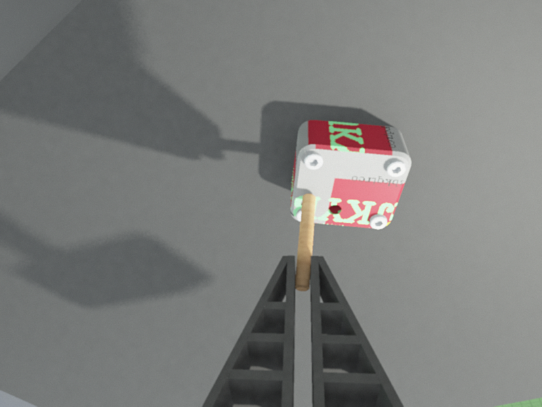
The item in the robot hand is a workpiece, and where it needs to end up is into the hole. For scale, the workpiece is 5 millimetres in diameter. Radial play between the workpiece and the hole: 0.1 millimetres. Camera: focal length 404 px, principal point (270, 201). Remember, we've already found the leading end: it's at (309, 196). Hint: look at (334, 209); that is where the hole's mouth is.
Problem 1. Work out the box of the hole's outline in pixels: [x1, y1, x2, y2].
[328, 204, 341, 214]
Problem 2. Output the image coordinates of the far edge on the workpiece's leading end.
(309, 198)
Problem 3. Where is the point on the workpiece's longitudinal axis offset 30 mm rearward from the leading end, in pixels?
(303, 271)
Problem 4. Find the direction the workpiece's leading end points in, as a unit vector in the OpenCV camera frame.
[0.12, -0.84, 0.52]
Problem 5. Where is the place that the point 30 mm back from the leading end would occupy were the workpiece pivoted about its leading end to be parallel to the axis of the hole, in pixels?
(310, 256)
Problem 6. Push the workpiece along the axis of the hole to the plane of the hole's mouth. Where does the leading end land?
(309, 195)
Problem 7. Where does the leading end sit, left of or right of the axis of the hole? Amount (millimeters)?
Left, 9 mm
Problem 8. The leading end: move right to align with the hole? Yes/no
Yes
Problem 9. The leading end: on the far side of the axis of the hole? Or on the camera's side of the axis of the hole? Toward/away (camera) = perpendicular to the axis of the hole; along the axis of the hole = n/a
Camera's side
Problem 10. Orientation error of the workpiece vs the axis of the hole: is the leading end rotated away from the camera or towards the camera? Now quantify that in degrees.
Towards, 17°
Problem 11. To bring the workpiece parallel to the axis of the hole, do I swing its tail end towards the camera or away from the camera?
Towards
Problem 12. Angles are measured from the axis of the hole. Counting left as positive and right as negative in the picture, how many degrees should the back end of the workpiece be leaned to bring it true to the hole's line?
-6°
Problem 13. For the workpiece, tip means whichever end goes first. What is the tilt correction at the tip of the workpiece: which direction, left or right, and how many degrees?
Left, 6°
